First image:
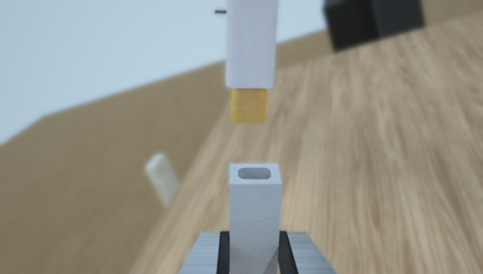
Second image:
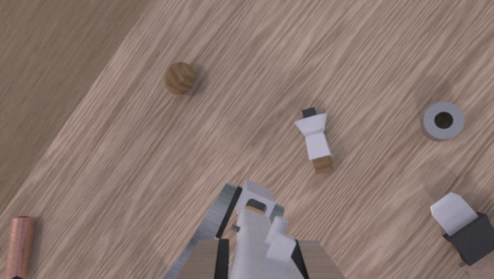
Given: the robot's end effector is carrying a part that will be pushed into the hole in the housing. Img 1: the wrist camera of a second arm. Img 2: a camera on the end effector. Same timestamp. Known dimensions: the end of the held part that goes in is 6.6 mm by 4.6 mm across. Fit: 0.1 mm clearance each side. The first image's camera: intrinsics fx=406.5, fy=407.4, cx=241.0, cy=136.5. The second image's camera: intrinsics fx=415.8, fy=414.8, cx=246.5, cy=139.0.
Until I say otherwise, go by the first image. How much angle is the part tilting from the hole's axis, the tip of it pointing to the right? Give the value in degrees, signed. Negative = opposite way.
-1
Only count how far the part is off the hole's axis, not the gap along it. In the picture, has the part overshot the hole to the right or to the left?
It has overshot to the left.
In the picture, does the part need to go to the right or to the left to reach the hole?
It needs to go to the right.
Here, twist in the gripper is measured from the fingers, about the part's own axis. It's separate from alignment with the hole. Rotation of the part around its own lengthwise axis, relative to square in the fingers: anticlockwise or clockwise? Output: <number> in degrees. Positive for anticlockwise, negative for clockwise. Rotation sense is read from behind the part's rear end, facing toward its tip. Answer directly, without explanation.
-22
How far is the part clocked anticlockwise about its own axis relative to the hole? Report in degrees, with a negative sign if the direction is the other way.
2
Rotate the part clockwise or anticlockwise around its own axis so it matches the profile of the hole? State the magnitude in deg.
Clockwise, 2 deg
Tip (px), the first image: (247, 119)
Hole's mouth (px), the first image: (254, 173)
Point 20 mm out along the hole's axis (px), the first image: (256, 79)
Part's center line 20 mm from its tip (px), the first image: (251, 12)
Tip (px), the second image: (252, 215)
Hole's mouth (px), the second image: (255, 208)
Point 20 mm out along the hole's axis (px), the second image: (258, 224)
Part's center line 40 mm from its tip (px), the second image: (260, 267)
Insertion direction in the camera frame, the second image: [-0.01, -0.06, 1.00]
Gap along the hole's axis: 12.1 mm
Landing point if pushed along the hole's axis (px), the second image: (251, 206)
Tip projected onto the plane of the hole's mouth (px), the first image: (247, 173)
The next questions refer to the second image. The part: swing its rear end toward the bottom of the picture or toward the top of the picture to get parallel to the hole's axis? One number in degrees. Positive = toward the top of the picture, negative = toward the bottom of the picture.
1
